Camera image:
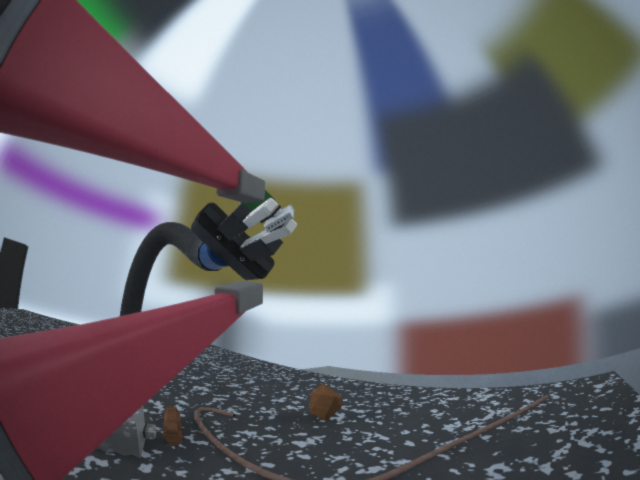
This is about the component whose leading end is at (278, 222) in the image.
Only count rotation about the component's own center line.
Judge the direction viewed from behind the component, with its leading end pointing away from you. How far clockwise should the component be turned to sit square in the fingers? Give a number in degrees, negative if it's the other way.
13
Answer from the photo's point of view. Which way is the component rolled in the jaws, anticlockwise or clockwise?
clockwise
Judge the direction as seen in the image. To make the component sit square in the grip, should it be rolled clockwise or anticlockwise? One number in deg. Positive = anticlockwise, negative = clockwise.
13
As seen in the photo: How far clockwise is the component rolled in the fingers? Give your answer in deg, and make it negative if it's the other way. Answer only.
13
